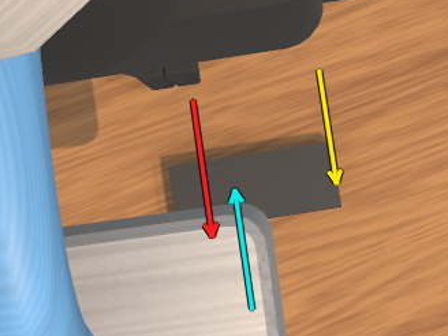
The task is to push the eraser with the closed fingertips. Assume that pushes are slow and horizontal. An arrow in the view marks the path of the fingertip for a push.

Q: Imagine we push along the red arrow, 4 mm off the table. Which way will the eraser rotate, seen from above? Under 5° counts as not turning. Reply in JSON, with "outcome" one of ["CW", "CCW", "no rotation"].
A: {"outcome": "CCW"}
